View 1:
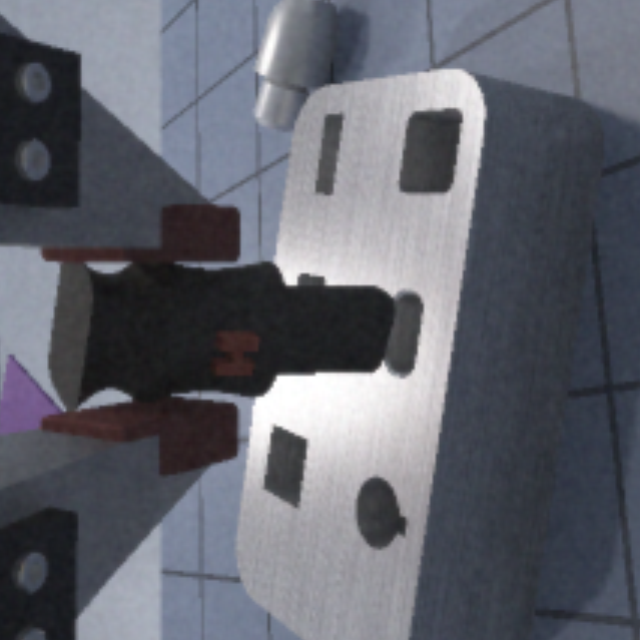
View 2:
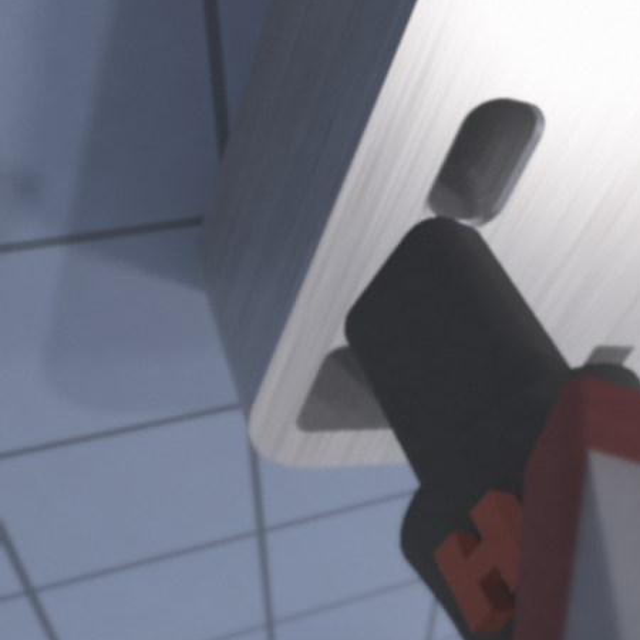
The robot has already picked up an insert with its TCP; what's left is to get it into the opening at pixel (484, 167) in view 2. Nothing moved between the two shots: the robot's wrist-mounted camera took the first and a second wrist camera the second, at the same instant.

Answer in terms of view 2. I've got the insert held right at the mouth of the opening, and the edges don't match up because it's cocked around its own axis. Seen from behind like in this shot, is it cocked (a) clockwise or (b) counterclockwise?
a
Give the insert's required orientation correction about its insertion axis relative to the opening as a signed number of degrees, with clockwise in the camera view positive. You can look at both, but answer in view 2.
-16°
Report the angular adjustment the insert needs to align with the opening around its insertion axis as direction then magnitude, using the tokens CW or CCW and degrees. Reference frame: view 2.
CCW 16
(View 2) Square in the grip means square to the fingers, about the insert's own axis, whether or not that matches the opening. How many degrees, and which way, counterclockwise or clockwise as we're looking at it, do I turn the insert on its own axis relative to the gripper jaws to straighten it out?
21 degrees counterclockwise
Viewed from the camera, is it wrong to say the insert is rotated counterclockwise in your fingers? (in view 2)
Yes
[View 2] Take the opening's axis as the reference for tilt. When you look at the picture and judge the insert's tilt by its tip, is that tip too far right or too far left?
The tip is too far left.
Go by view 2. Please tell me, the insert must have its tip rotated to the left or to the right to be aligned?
To the right.
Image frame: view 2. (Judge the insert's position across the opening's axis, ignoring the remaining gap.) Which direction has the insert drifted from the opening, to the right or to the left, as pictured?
It has drifted to the left.
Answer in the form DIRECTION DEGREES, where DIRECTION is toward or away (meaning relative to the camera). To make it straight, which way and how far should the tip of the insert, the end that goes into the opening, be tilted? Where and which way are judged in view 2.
toward 3
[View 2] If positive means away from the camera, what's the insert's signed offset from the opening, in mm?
-8.7 mm
